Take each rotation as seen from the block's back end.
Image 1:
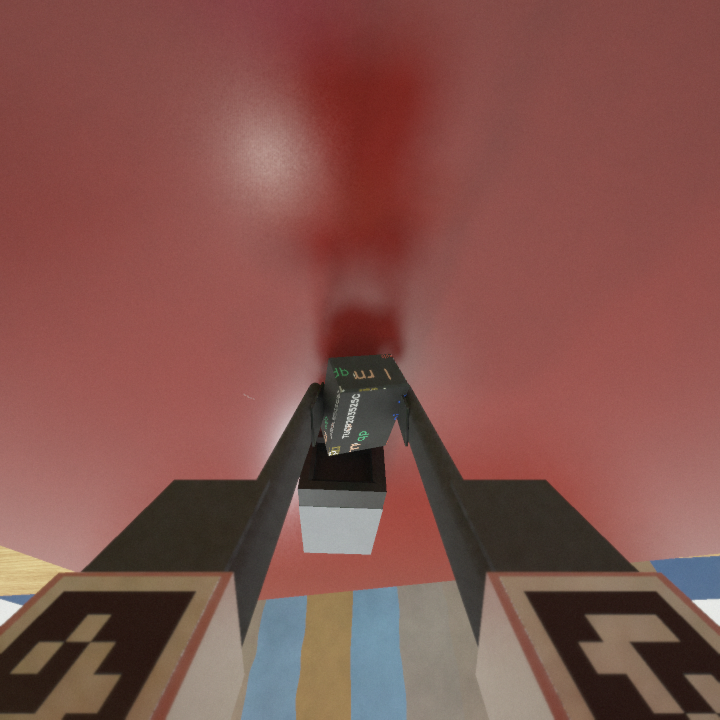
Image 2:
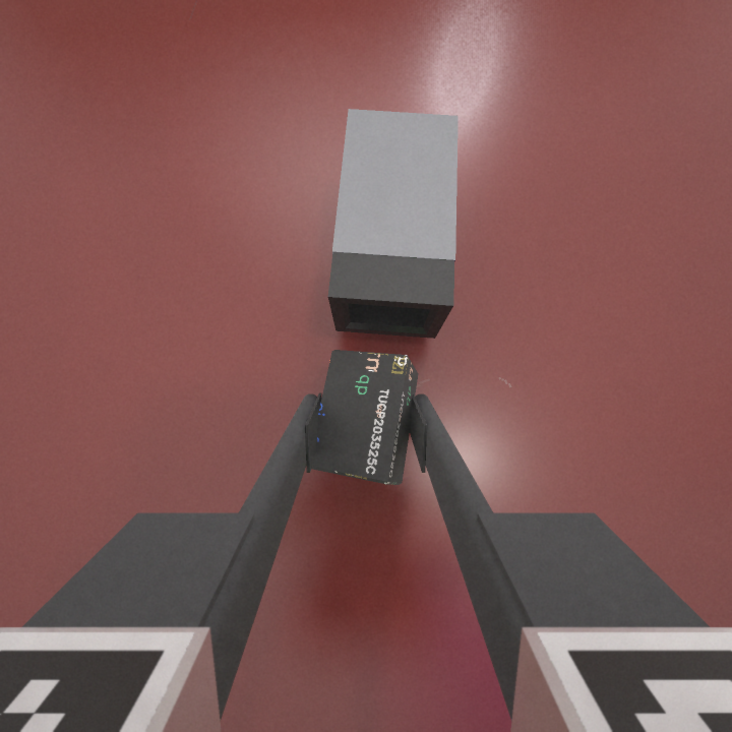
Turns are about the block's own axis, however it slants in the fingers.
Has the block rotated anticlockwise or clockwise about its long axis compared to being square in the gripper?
anticlockwise
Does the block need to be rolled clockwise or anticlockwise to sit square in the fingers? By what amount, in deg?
18° clockwise
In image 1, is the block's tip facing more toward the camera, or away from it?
away
